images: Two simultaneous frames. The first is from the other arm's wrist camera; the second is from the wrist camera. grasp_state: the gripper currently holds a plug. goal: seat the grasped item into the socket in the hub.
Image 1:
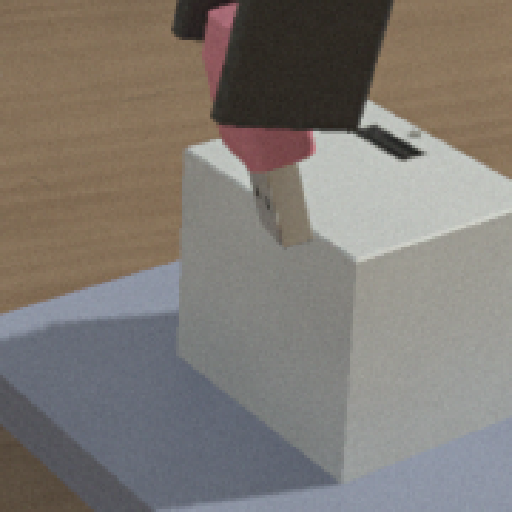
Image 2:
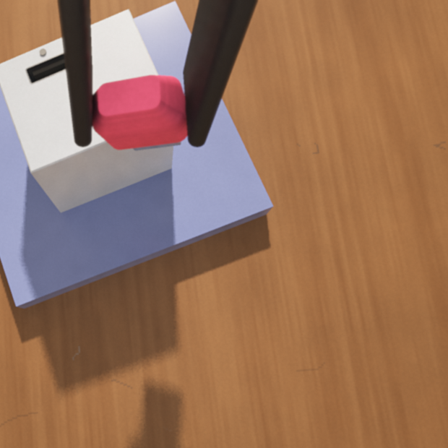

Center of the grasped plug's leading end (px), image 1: (287, 231)
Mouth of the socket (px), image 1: (388, 142)
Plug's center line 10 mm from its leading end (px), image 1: (271, 162)
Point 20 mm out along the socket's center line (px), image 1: (396, 19)
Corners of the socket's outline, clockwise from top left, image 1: (350, 131), (375, 124), (427, 154), (401, 161)
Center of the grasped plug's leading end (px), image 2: (157, 139)
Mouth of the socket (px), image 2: (49, 67)
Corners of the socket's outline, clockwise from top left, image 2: (25, 69), (66, 52), (72, 66), (31, 83)
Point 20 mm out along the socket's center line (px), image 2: (26, 12)
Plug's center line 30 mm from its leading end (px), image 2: (129, 97)
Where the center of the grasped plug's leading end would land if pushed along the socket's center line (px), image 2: (157, 144)
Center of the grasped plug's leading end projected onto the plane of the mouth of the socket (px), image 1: (286, 248)
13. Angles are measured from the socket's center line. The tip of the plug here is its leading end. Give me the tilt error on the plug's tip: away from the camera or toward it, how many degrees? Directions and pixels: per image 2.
Away from the camera, 10°
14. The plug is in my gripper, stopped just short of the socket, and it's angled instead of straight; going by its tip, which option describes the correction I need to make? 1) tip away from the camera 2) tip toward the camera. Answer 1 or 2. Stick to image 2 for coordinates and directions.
2
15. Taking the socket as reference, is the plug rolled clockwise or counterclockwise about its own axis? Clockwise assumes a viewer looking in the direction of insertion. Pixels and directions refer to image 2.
Clockwise
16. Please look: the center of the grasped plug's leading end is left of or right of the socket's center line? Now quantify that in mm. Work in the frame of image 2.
Right, 23.4 mm
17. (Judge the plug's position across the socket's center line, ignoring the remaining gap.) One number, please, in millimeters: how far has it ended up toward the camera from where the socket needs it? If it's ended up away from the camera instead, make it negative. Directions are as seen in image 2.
+30.3 mm
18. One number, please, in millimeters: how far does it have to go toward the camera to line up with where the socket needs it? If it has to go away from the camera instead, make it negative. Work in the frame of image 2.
-30.3 mm
